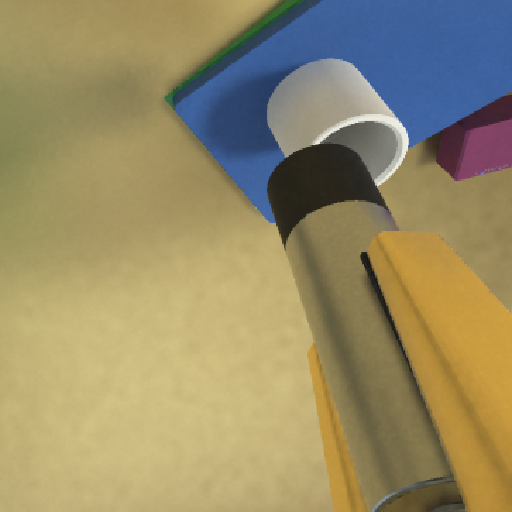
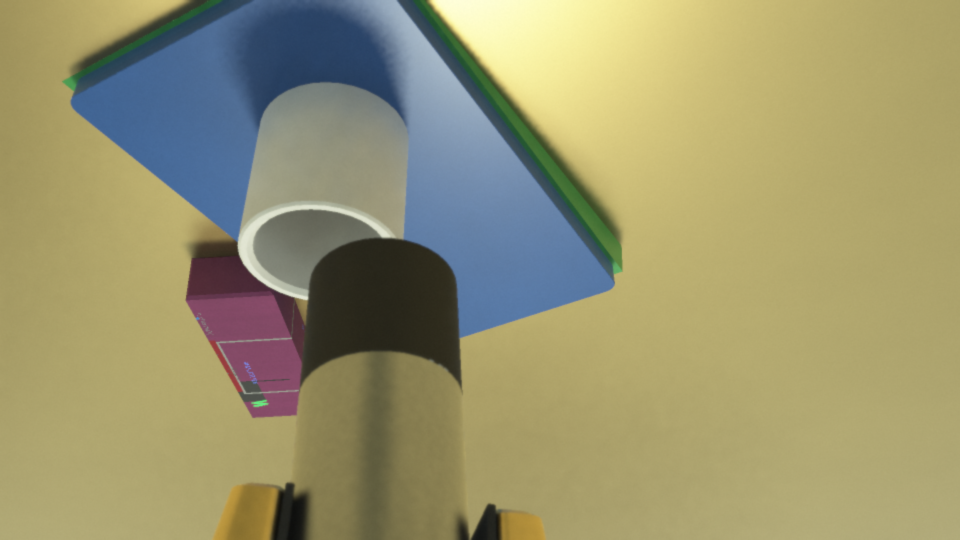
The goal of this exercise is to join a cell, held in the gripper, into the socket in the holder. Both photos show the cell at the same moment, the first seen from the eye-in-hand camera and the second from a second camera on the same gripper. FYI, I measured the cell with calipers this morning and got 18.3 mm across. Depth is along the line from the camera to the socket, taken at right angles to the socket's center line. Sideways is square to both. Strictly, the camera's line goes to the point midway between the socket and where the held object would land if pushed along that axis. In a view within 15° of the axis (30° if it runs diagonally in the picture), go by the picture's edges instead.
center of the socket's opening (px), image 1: (352, 161)
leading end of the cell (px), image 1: (314, 181)
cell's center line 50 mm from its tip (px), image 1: (407, 403)
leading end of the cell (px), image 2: (383, 286)
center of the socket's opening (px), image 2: (320, 256)
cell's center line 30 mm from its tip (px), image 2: (379, 503)
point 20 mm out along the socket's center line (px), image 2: (306, 372)
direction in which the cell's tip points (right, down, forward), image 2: [-0.05, -0.73, 0.68]
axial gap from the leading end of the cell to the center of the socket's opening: 16.9 mm
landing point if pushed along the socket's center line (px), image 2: (390, 185)
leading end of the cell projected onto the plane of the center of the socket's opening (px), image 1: (287, 132)

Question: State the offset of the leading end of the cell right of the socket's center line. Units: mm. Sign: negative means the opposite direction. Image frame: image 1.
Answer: -8.2

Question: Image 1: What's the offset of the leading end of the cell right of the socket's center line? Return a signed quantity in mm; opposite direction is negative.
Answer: -8.2

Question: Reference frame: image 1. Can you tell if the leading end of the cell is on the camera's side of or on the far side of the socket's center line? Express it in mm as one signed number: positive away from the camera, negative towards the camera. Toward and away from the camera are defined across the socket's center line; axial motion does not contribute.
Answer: -17.5

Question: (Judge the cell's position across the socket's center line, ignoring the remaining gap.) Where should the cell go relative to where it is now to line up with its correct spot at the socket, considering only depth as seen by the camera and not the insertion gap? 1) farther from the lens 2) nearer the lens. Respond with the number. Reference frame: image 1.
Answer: 1

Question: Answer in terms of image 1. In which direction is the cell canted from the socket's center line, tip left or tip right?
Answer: right
